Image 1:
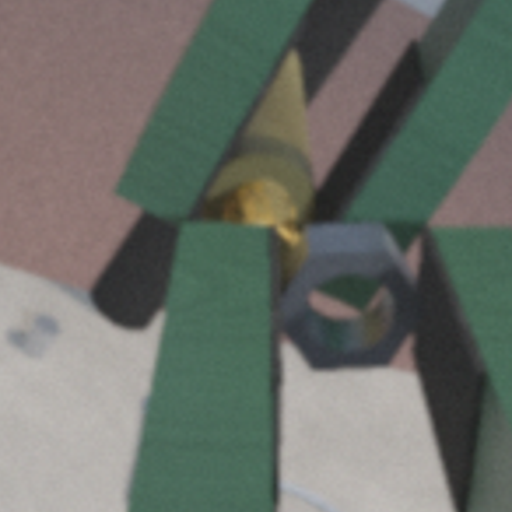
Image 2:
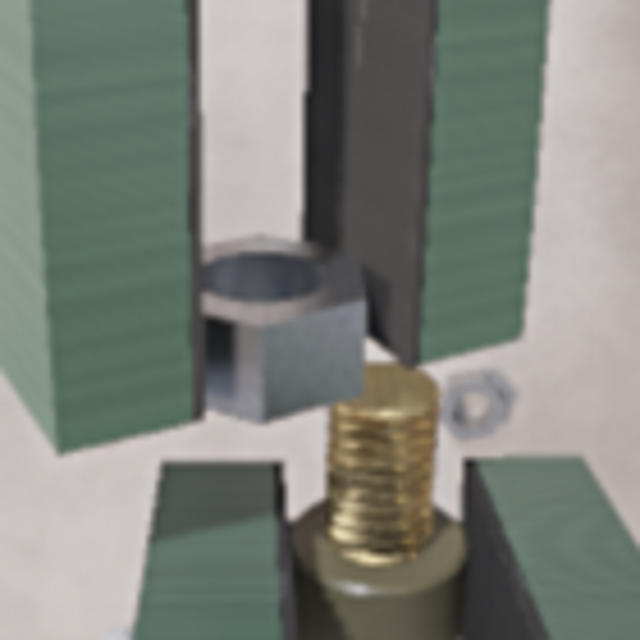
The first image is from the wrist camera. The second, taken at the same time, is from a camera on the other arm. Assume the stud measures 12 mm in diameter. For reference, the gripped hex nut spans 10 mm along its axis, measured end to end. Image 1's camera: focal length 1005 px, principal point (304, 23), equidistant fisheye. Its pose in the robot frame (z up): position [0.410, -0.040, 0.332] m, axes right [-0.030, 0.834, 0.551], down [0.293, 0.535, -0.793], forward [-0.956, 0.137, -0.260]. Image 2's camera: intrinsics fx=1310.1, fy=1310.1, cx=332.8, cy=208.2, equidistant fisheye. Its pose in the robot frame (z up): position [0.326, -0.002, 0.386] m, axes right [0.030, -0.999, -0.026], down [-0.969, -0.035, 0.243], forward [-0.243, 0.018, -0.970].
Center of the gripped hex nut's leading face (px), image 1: (344, 281)
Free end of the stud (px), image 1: (258, 256)
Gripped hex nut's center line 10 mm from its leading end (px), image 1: (349, 312)
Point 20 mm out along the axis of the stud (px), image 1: (257, 317)
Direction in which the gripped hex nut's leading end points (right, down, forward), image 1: [-0.04, -0.21, 0.98]
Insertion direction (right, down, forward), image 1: [-0.04, -0.19, 0.98]
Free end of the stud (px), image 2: (384, 384)
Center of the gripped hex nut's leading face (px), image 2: (261, 371)
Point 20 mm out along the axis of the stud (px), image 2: (393, 201)
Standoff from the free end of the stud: 0.0035 m
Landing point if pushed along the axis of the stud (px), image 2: (261, 403)
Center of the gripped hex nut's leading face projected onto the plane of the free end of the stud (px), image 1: (342, 271)
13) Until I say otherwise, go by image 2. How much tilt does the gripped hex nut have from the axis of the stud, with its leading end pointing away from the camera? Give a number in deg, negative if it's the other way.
-0.7
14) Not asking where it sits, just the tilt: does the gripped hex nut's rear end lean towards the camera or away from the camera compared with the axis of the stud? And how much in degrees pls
Away, 0.7°
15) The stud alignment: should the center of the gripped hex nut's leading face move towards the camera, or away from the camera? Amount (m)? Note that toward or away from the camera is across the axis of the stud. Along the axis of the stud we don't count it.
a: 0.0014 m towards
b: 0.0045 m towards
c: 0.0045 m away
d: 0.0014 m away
c
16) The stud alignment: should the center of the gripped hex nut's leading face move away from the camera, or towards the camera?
Away
